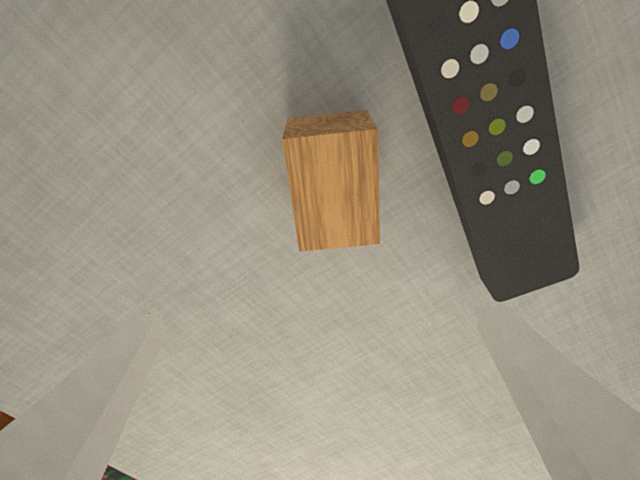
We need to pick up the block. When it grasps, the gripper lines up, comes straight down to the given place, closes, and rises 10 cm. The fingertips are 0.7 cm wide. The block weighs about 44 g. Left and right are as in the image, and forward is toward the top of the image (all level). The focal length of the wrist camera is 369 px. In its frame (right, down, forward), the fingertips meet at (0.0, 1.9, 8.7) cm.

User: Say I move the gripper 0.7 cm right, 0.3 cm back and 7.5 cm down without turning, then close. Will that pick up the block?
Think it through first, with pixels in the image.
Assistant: Open fingertips: (245, 202) and (425, 198)
Their height above the table: 4.3 cm
Way in: clear.
Between the pads: nothing. They close 0.7 cm short of it.
Answer: No.
